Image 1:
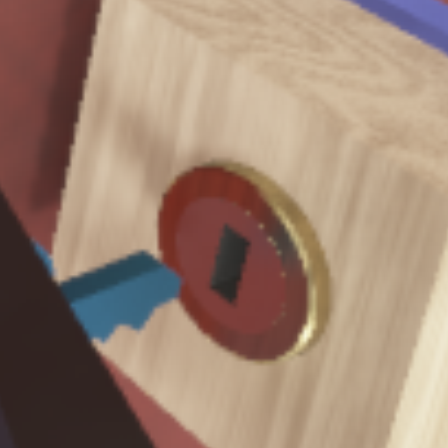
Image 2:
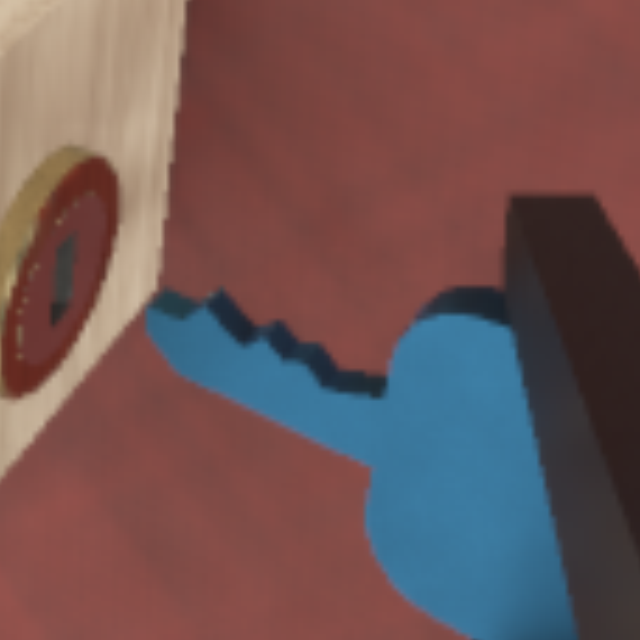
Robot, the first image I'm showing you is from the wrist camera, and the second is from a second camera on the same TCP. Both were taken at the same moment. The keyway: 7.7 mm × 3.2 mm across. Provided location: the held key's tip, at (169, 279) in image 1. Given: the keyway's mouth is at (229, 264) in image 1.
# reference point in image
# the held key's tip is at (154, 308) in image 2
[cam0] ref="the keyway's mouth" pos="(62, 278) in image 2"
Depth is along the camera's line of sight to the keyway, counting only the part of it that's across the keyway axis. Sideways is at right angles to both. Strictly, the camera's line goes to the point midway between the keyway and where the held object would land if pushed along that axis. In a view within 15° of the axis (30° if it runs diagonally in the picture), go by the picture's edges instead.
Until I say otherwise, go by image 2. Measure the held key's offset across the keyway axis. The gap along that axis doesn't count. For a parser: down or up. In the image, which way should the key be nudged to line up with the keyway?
down

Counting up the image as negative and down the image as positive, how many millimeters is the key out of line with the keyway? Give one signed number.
-1 mm

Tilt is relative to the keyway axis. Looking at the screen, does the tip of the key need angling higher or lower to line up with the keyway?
Lower

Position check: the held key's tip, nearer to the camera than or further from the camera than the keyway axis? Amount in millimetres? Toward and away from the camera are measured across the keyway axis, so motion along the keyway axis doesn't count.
further, 1 mm
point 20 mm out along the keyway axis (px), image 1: (79, 321)
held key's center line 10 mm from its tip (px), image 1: (96, 309)
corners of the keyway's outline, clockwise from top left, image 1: (224, 222), (250, 241), (234, 307), (209, 287)
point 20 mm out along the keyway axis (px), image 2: (304, 383)
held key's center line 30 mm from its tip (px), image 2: (535, 489)
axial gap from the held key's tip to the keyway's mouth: 7 mm
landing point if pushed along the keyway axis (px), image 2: (68, 271)
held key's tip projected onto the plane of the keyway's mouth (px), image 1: (222, 260)
